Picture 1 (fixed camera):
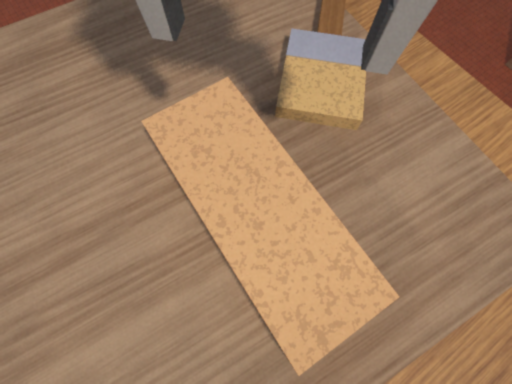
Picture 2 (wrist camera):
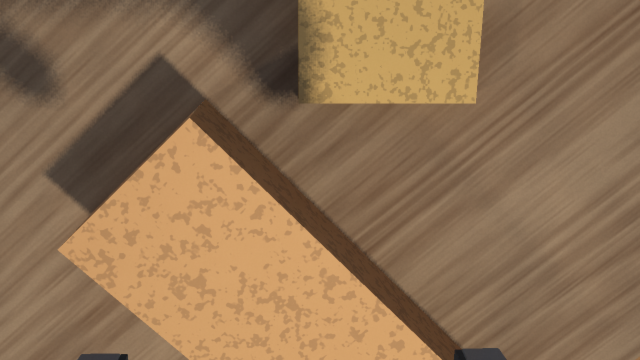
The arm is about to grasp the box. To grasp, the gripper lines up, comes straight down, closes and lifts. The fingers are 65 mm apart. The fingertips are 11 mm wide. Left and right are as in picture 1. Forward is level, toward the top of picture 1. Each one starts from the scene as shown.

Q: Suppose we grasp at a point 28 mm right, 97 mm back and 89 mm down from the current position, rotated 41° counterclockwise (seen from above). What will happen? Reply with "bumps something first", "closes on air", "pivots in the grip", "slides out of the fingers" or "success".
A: bumps something first

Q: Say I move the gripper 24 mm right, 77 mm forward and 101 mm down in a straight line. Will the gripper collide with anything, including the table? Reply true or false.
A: true

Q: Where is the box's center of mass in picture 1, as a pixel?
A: (256, 209)
